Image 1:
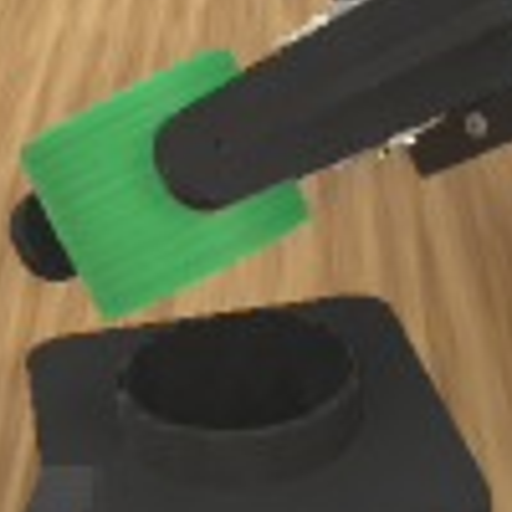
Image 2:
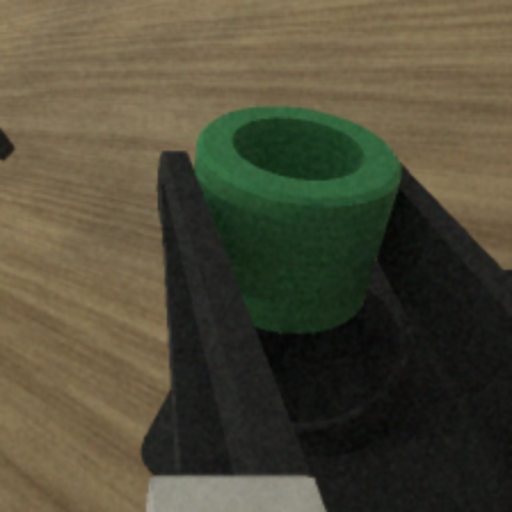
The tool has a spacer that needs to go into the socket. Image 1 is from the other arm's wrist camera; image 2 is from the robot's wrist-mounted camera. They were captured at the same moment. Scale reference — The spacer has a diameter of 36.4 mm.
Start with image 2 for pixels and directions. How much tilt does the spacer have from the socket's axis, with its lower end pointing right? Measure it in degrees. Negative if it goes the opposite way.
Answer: -31.2

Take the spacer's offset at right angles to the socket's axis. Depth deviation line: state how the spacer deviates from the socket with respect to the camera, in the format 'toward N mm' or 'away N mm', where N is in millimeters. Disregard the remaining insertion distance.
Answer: away 4 mm

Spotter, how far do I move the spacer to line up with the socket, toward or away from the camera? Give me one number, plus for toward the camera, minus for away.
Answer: +4 mm
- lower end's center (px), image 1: (207, 267)
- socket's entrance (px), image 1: (238, 369)
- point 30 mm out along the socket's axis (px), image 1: (224, 200)
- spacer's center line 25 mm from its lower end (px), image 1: (133, 121)
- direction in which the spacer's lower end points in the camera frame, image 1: [0.45, 0.89, 0.11]
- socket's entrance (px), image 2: (308, 346)
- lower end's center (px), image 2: (271, 270)
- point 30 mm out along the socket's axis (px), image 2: (252, 251)
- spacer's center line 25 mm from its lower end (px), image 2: (292, 166)
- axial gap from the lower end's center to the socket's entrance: 20 mm
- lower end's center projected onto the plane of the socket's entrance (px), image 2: (306, 331)
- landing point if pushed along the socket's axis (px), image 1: (217, 378)

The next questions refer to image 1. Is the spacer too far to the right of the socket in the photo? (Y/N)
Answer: N

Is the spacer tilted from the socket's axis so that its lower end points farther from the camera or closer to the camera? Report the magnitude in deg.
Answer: closer, 23.0 deg

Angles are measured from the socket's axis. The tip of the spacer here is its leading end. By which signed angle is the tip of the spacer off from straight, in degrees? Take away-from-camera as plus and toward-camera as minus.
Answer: -23.0°
